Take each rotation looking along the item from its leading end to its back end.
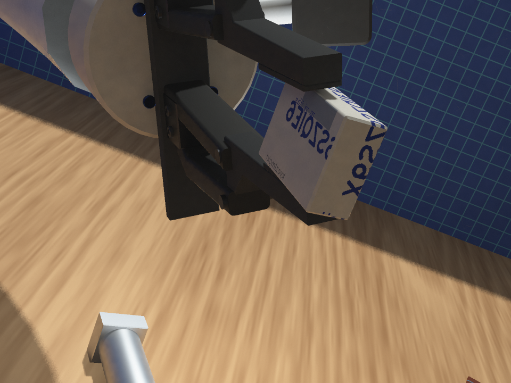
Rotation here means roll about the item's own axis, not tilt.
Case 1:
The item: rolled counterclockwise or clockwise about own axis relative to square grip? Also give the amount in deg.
Clockwise, 22.3°

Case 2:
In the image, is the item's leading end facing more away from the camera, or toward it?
Toward

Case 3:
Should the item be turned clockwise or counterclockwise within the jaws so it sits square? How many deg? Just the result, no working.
Counterclockwise, 22.3°
